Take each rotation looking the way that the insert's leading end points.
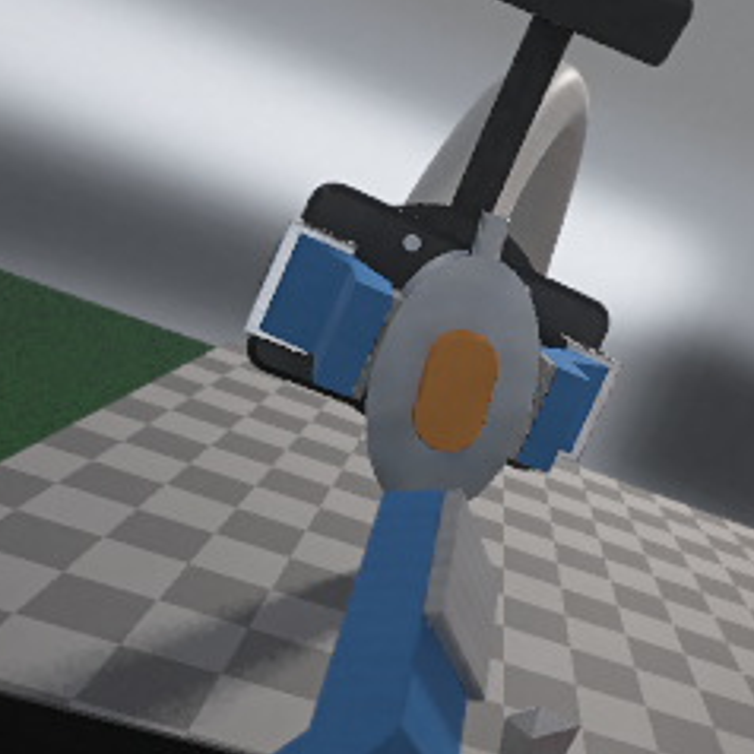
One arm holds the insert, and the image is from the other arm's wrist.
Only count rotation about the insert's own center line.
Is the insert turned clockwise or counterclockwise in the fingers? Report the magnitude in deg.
clockwise, 8.3°
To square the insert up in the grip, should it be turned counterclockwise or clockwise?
counterclockwise
